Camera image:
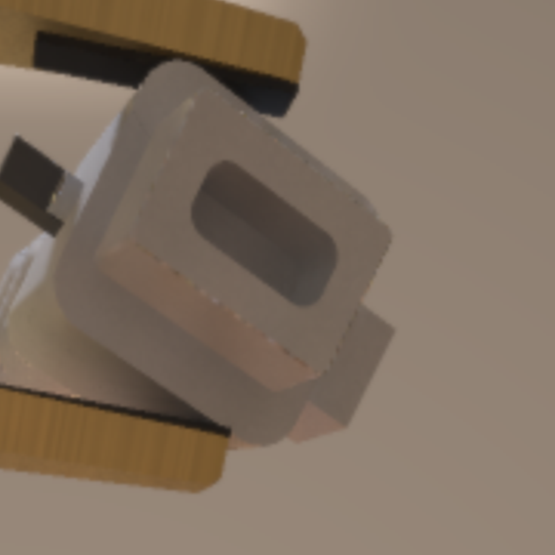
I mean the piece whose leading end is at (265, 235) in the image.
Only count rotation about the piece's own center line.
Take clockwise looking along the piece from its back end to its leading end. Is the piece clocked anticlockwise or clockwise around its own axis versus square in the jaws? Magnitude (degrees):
18 degrees anticlockwise
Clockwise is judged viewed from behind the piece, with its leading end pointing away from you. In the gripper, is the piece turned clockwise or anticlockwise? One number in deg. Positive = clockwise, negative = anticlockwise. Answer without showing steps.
-18
